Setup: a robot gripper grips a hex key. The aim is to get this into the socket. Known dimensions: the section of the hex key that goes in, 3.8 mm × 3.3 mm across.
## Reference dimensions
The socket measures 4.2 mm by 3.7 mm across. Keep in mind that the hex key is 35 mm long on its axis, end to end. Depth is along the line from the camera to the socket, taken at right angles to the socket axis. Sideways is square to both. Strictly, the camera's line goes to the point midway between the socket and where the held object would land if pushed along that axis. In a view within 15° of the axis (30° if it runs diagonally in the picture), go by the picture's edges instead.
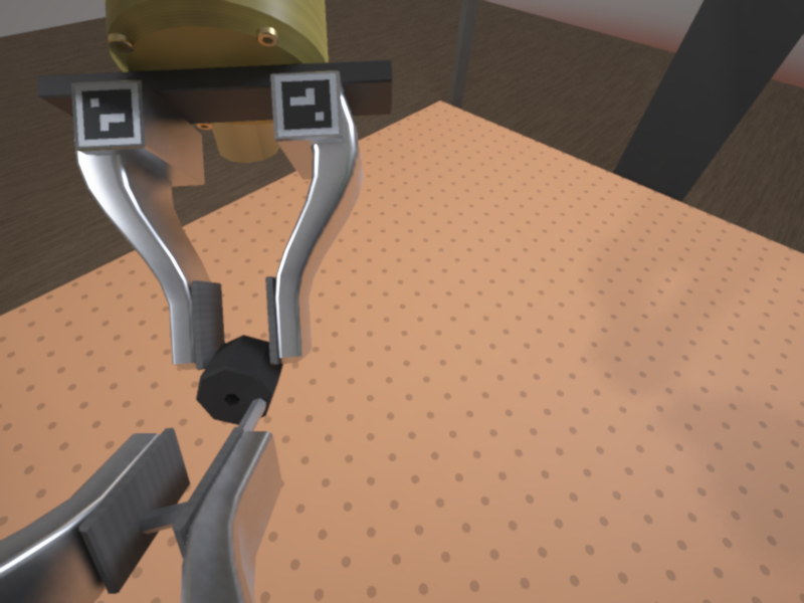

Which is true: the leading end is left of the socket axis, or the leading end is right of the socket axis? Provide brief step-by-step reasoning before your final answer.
Leading end at (259, 403), socket at (232, 399)
Gap along the axis ≈ 0.3 mm
Pushed straight in, it lands at (260, 403)
Its miss has a component of 27.0 px right
Scale that way ≈ 3.95 px/mm
Offset = 27.0 / 3.95 = 6.8 mm
Final answer: Right

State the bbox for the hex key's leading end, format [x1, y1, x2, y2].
[253, 398, 266, 409]

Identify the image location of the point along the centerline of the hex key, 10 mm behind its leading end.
(246, 428)

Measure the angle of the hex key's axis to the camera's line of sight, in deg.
39

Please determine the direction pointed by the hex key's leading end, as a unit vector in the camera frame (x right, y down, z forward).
[0.00, -0.34, 0.94]

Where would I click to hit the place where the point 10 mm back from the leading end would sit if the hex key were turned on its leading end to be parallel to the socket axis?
(248, 431)
